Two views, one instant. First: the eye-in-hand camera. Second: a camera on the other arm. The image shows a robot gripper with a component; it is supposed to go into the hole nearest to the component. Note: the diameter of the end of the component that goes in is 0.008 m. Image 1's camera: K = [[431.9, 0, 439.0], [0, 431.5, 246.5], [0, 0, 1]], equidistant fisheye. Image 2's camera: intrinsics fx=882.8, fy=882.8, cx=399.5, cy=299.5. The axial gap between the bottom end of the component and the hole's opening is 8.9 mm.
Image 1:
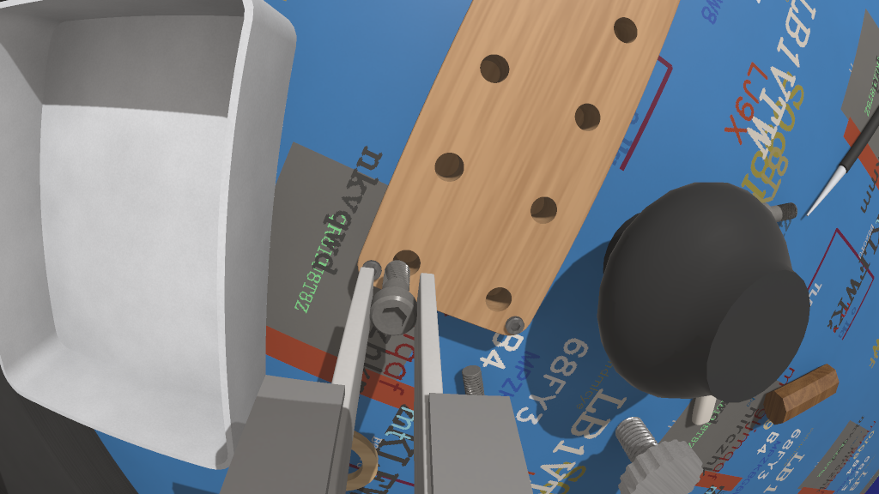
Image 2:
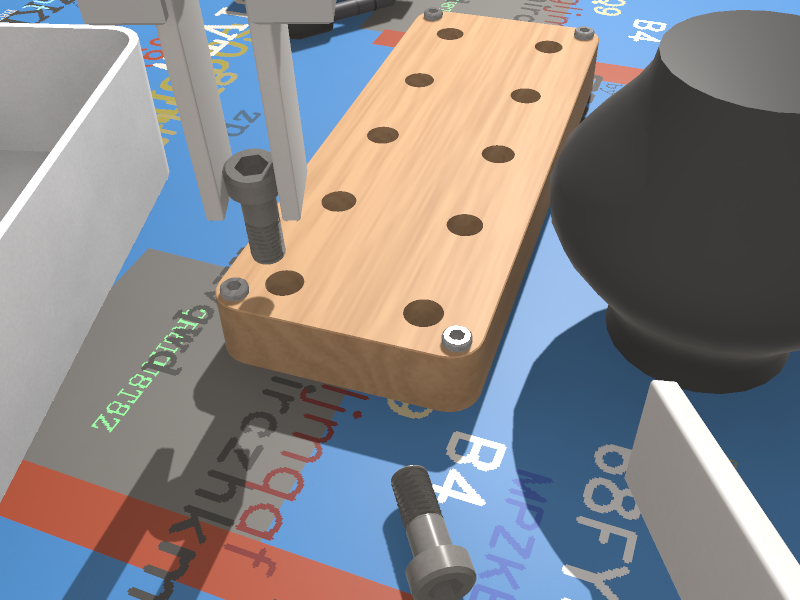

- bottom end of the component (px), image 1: (397, 271)
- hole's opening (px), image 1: (406, 263)
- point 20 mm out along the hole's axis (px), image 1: (405, 285)
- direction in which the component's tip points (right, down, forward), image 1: [-0.04, -0.41, 0.91]
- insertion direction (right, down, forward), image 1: [-0.06, -0.29, 0.96]
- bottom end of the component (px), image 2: (268, 253)
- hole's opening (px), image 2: (284, 282)
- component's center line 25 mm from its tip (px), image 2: (252, 169)
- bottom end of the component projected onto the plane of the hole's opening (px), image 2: (273, 282)
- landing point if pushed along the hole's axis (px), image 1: (398, 261)

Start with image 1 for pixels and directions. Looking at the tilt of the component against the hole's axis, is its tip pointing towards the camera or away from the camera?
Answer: towards

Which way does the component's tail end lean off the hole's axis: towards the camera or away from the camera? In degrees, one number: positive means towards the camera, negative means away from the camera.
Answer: -7

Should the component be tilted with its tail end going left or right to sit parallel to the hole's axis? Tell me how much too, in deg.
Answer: 0°

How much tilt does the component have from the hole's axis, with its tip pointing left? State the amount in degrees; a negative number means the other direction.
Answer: 0
